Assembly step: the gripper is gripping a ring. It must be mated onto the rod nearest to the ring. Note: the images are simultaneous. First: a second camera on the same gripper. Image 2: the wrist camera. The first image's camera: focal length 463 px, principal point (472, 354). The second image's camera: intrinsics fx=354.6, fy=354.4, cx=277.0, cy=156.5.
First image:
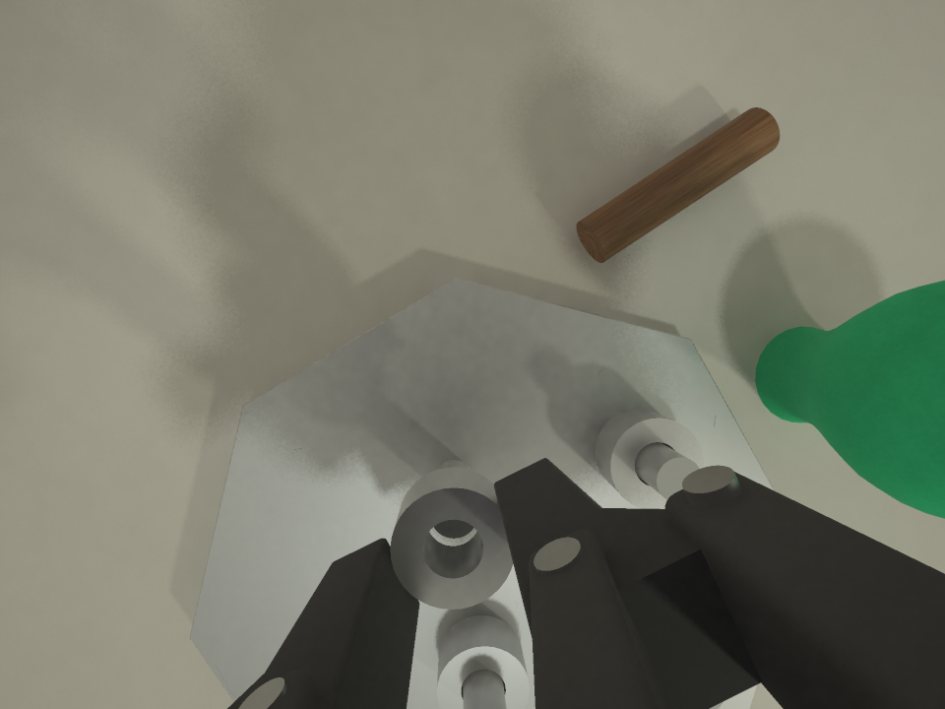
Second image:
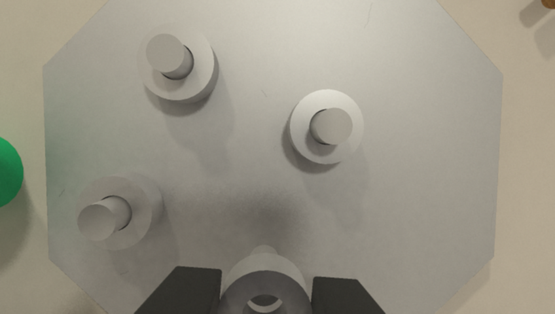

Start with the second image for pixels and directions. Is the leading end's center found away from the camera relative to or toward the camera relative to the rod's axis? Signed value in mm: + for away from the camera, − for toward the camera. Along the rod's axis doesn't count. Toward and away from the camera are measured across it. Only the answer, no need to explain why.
0
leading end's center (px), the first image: (453, 520)
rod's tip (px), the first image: (454, 515)
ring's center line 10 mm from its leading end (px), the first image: (453, 547)
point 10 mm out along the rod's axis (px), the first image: (454, 541)
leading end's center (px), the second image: (264, 293)
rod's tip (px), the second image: (264, 288)
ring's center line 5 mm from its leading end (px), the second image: (264, 303)
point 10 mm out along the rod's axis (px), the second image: (264, 309)
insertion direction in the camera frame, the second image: [-0.04, -0.07, 1.00]
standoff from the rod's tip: 2 mm
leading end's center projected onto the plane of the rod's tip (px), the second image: (264, 289)
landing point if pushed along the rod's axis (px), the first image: (453, 515)
